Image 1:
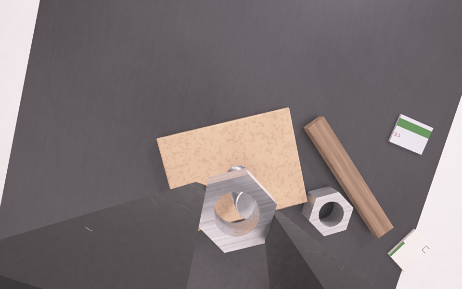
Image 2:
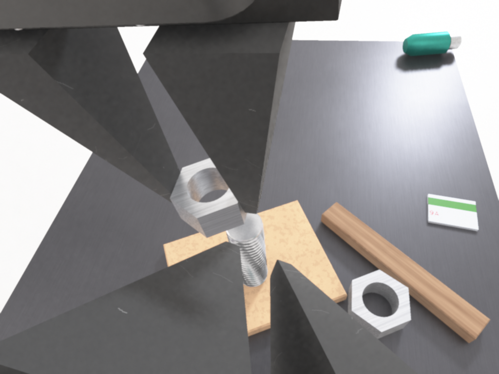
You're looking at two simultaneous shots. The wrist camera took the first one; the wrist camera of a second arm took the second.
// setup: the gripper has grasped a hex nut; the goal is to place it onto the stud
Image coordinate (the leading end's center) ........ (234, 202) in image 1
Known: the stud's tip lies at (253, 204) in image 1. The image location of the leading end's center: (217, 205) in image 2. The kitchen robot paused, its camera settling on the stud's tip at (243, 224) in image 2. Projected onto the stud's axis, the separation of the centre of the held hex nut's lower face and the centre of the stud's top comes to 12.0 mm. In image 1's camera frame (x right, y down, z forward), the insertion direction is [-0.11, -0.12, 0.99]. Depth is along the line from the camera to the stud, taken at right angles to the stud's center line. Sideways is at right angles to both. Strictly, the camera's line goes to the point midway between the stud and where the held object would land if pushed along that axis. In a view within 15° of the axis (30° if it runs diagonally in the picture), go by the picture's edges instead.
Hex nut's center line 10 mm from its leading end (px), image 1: (235, 209)
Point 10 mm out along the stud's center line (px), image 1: (256, 210)
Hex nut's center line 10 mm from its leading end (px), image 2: (212, 193)
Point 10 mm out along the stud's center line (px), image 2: (241, 213)
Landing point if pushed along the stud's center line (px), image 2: (220, 218)
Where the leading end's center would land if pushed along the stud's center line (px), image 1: (232, 195)
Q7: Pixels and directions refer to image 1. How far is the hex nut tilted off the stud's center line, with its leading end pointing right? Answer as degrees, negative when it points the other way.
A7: +3
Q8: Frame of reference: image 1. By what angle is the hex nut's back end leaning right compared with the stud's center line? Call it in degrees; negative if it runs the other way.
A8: -3
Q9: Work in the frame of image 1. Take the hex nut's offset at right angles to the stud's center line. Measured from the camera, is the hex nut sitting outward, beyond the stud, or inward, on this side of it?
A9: Inward
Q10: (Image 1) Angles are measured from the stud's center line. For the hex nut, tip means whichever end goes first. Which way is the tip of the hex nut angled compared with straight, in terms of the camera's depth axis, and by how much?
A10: Away from the camera, 4°
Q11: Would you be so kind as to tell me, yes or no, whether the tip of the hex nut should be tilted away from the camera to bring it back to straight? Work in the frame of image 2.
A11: Yes
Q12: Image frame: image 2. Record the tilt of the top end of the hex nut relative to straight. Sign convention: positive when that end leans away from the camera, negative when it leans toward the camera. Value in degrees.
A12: 3°
